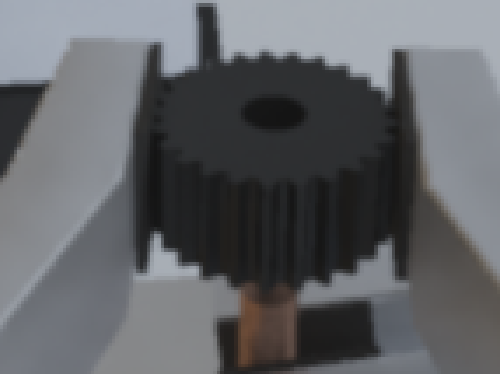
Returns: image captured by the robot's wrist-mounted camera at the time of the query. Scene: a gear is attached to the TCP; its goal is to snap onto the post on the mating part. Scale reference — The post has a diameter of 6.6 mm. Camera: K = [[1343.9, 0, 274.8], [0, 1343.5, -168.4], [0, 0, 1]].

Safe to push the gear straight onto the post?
Yes. It's lined up and straight, so slide it straight on.
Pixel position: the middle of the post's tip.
x=269, y=286
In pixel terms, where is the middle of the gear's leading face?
x=271, y=212
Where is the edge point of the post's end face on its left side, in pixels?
x=240, y=285
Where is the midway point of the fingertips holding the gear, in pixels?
x=275, y=111
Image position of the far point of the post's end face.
x=270, y=267
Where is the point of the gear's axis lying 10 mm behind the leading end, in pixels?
x=273, y=134
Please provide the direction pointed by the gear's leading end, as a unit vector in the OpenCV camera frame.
[-0.02, 0.94, 0.35]
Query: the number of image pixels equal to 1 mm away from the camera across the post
5.9
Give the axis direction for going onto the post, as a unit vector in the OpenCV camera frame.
[-0.02, 0.94, 0.35]
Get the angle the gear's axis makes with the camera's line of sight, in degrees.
54°
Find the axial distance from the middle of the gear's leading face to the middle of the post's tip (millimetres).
9.9 mm
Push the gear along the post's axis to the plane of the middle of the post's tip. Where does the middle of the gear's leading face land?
x=269, y=286
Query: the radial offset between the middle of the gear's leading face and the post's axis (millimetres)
0.0 mm
